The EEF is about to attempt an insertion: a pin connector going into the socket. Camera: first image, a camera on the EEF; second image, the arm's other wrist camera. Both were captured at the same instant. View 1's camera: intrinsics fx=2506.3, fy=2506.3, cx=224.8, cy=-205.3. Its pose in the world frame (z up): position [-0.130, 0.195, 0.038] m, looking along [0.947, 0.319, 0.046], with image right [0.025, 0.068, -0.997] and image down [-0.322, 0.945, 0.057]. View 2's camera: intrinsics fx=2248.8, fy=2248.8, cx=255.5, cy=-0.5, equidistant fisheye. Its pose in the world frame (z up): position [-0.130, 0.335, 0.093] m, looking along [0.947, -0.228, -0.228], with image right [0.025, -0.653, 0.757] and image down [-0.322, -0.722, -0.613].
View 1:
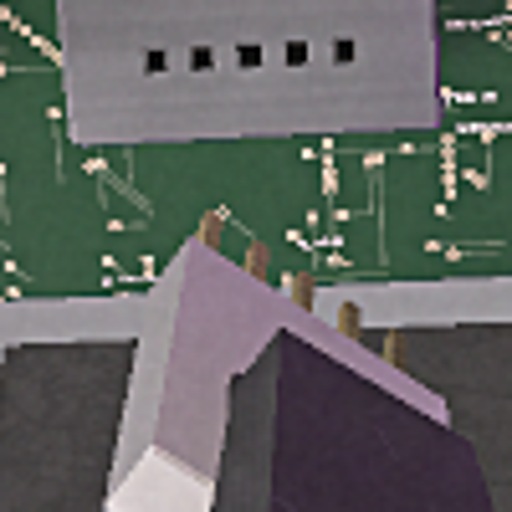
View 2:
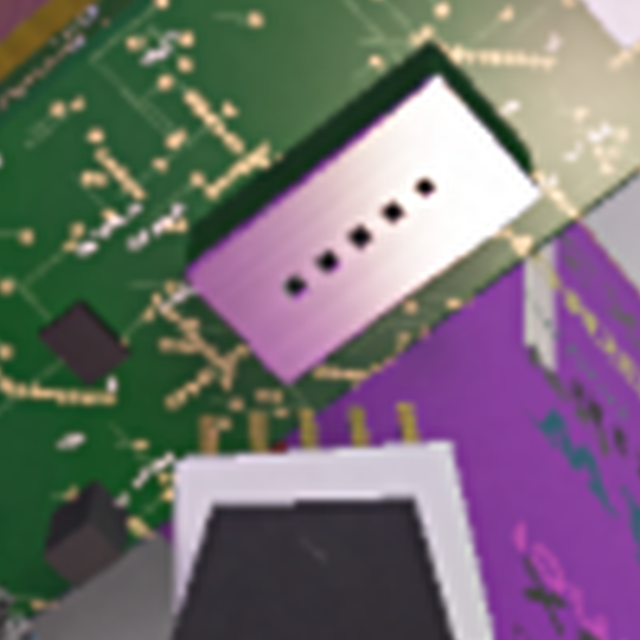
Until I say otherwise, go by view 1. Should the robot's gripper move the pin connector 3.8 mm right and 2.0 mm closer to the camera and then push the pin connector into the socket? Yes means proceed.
No. That move goes the wrong way. Tilt the pin connector's back end 2.5° right and 2.5° farther from the camera, pivoting on its tip. Roll it 37.8° counterclockwise, as seen from its back end. Shift the pin connector 3.8 mm left and 2.0 mm closer to the camera. Then push it straight in.
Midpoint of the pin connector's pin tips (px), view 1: (303,279)
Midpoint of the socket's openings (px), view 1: (250,56)
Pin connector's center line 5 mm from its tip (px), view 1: (300,317)
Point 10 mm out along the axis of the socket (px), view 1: (247,115)
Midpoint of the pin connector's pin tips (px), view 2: (306,416)
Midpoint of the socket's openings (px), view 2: (360,237)
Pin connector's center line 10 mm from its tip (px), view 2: (315,490)
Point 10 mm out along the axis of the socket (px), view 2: (362,290)
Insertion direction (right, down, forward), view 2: [0.02, -0.32, 0.95]
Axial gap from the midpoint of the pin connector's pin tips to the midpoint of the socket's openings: 29.1 mm
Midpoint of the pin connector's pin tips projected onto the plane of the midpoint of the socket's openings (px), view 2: (308,244)
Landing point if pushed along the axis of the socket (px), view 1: (301,81)
